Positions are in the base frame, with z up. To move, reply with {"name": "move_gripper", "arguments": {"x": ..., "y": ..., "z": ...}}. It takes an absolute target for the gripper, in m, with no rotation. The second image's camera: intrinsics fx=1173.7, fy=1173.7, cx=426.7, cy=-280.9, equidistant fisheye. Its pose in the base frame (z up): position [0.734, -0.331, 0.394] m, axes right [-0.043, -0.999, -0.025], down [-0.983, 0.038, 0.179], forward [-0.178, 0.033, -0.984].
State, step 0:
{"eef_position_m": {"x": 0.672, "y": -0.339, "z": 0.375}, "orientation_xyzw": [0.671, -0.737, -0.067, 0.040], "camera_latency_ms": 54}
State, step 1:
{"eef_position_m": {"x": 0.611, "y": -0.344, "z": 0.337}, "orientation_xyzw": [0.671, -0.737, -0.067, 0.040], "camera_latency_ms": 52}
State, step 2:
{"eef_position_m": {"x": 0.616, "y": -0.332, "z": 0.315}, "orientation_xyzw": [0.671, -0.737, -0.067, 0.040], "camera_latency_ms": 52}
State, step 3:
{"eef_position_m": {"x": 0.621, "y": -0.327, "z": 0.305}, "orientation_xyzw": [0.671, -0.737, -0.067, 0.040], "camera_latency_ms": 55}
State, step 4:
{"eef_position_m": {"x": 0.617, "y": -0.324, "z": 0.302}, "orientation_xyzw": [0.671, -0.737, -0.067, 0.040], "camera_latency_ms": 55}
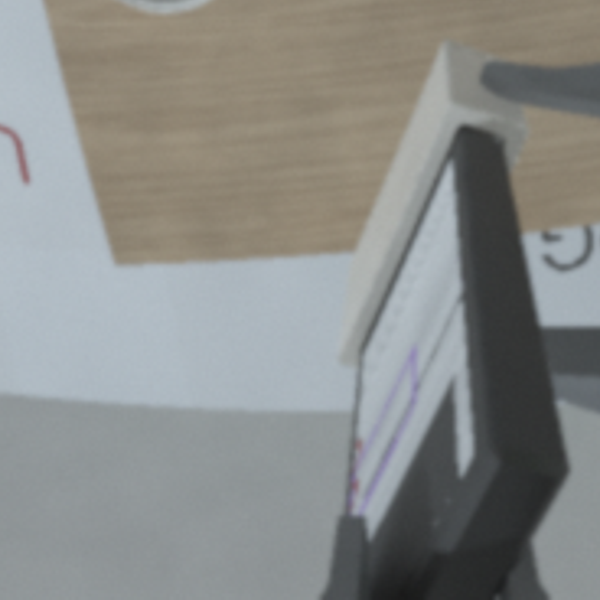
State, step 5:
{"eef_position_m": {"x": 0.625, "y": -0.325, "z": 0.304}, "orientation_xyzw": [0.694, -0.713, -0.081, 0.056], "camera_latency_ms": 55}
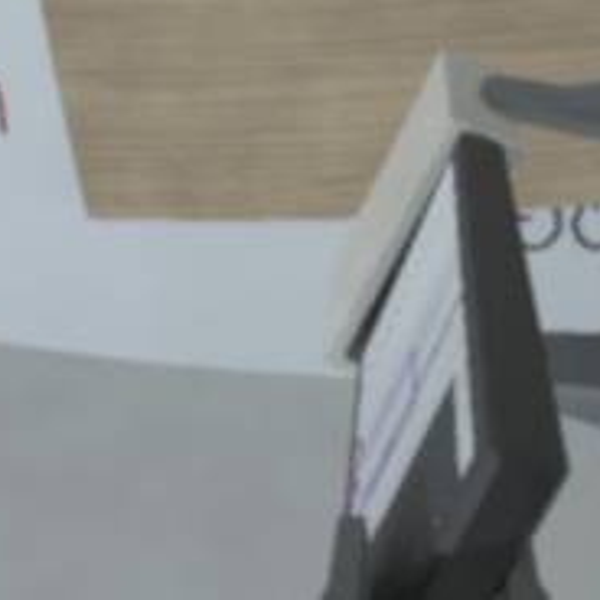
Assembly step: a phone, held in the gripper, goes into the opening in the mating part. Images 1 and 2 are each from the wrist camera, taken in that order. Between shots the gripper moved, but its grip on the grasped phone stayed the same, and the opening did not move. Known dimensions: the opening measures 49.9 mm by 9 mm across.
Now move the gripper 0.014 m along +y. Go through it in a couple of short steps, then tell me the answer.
Now at {"x": 0.625, "y": -0.325, "z": 0.304}
Move by {"x": 0.000, "y": 0.014, "z": 0.000}
x: 0.625 + 0.000 = 0.625
y: -0.325 + 0.014 = -0.311
z: 0.304 + 0.000 = 0.304
Answer: {"name": "move_gripper", "arguments": {"x": 0.625, "y": -0.311, "z": 0.304}}
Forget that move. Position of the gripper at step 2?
{"x": 0.616, "y": -0.332, "z": 0.315}
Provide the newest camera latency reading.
55 ms
